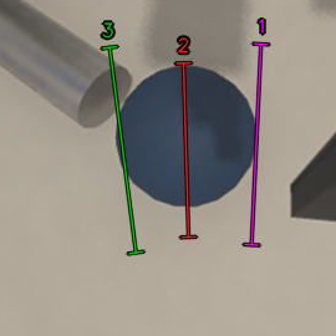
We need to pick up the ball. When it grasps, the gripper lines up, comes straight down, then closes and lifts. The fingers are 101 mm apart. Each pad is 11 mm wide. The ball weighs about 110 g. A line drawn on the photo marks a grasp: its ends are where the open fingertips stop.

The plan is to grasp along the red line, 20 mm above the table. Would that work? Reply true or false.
true
